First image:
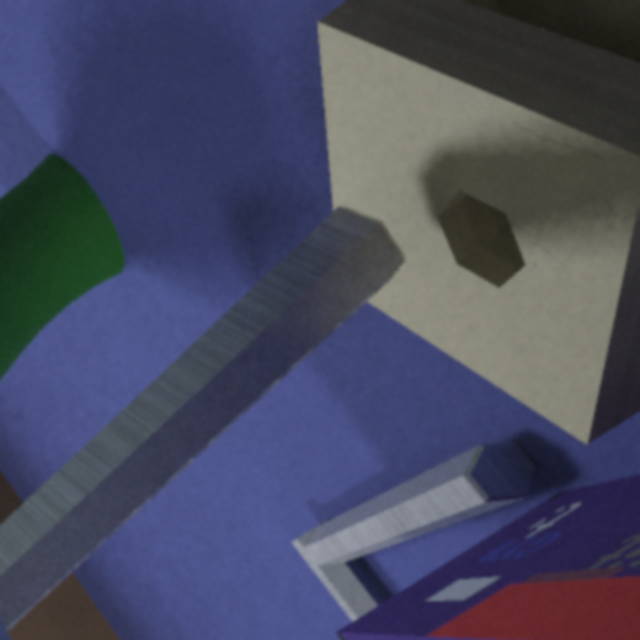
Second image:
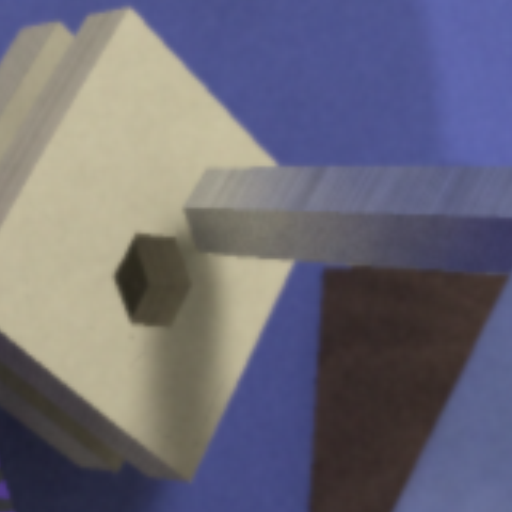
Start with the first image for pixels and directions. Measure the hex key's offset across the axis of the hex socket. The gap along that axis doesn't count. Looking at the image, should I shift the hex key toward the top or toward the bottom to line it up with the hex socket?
Shift it toward the bottom of the image.

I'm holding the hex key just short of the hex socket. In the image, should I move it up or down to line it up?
down

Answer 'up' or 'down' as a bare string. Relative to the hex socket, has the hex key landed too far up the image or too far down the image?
up

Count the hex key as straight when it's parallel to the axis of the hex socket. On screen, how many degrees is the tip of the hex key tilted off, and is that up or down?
8.7°, up

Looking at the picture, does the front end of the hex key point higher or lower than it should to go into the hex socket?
higher

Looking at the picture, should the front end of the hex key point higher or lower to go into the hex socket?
lower

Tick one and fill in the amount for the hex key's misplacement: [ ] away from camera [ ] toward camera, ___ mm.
Away from camera, 5.0 mm

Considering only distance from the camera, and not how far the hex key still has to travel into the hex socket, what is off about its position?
It is too far from the camera
